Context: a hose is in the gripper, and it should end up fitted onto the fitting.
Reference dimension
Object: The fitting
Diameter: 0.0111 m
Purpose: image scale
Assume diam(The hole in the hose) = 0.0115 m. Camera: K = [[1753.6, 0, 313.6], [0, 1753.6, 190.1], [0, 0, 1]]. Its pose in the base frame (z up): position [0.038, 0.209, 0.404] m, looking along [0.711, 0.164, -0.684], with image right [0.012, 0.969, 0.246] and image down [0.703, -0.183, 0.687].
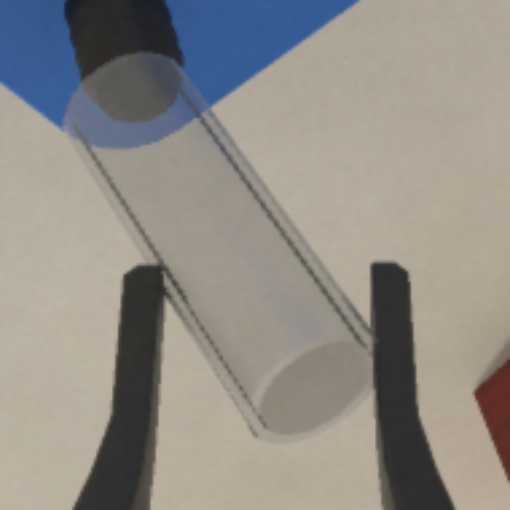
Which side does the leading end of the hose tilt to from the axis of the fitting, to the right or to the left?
left
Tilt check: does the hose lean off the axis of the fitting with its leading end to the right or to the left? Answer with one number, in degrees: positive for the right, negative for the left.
-14
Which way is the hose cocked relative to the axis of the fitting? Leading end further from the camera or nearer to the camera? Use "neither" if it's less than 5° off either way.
neither
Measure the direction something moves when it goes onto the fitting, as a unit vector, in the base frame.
[0.00, 0.00, -1.00]
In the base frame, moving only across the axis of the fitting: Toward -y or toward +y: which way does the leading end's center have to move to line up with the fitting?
+y
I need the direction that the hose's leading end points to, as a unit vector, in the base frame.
[-0.02, -0.24, -0.97]
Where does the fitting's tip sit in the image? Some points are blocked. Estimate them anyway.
(138, 91)
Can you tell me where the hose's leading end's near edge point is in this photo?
(112, 57)
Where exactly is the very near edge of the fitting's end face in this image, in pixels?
(130, 60)
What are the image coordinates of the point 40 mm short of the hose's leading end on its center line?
(309, 378)
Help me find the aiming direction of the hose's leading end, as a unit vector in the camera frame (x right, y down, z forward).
[-0.48, -0.63, 0.61]
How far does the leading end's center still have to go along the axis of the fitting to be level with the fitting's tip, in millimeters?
1.8 mm
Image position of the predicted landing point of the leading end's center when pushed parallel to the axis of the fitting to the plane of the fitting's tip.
(122, 94)
